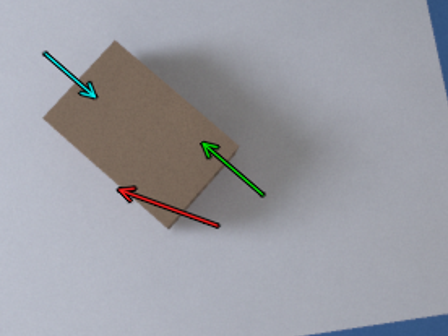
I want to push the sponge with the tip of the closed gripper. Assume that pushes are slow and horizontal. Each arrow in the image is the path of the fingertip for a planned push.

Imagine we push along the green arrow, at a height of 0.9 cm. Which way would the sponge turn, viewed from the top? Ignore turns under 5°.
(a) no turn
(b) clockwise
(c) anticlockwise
c
